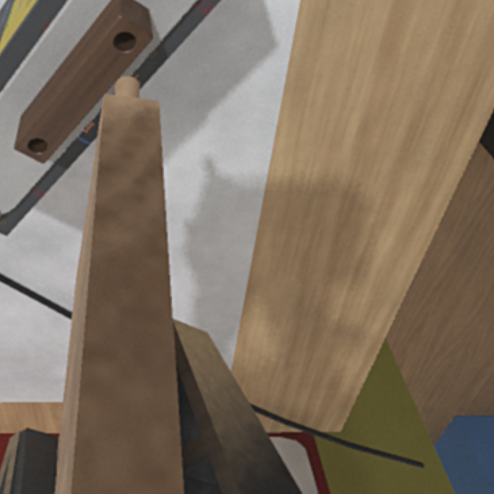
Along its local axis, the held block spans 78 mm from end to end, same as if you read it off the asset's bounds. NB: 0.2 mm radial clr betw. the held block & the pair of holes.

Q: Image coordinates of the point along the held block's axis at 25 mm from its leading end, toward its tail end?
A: (110,243)

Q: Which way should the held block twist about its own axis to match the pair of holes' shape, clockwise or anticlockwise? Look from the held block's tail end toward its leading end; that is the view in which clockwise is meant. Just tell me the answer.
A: clockwise

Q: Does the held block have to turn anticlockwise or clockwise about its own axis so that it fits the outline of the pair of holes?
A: clockwise

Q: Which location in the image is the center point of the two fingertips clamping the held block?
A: (98,391)

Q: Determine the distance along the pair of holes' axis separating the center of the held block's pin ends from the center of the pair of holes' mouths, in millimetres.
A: 22

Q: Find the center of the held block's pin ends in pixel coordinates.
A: (114,157)

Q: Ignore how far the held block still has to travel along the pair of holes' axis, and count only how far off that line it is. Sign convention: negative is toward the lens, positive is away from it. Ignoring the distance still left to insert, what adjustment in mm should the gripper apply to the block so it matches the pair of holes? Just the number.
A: -1

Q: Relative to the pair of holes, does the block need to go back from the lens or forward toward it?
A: Forward toward the lens, 1 mm.

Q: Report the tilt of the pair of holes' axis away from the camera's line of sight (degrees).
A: 36

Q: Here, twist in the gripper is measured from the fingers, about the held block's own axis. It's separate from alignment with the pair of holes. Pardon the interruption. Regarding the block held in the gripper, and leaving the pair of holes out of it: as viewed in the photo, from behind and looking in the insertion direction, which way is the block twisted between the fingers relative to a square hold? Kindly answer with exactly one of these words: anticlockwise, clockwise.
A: anticlockwise

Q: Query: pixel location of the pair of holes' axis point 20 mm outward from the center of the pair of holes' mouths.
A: (74,147)

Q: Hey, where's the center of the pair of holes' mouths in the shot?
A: (78,97)

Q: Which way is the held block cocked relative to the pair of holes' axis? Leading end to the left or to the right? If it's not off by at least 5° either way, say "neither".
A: neither

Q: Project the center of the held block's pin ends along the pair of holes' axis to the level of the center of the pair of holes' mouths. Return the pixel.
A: (113,102)

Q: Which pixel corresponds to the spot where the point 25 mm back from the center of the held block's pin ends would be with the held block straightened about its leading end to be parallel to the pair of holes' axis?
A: (115,243)
